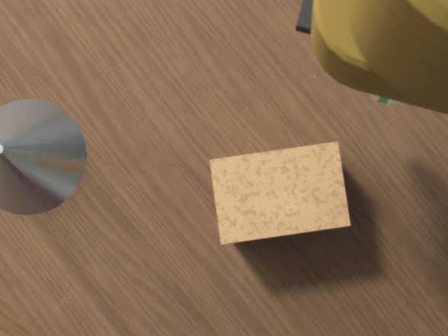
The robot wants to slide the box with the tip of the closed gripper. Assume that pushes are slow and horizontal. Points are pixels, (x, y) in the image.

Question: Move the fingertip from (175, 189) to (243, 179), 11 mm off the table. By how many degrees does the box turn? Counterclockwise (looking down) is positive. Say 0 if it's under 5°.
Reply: -13
